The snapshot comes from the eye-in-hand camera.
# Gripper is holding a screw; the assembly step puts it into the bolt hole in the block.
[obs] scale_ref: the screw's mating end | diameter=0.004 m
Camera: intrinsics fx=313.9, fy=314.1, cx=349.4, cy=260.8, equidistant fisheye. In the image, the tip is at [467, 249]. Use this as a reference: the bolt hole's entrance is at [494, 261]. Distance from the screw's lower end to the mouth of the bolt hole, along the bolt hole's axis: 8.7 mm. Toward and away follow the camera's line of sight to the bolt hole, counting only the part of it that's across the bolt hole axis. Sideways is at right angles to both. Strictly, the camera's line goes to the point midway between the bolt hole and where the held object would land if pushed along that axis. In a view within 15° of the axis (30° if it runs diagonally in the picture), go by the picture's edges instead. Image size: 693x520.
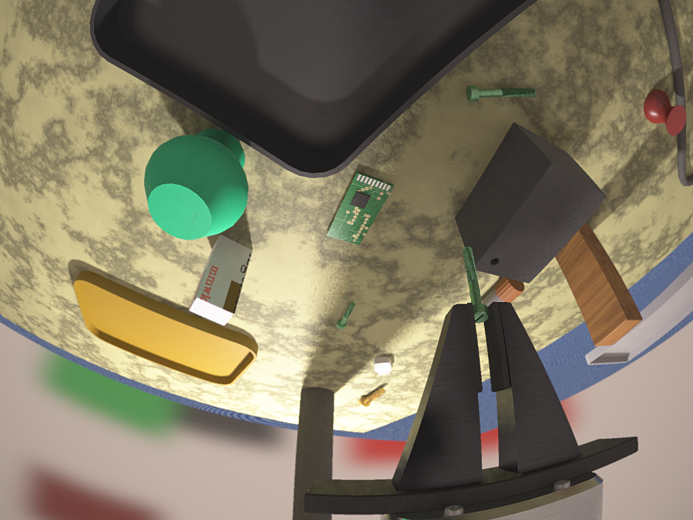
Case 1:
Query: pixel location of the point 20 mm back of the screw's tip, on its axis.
[474, 289]

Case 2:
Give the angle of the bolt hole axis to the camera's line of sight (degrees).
52°

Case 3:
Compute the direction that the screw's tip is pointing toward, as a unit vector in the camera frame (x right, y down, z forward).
[0.10, -0.75, 0.65]

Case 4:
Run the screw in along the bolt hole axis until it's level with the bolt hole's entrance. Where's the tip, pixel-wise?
[462, 235]

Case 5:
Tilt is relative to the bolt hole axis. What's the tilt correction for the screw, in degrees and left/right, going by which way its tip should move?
5° left

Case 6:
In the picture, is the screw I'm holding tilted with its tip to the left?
No

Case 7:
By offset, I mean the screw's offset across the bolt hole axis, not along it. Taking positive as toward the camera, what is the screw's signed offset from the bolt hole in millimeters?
+25.5 mm
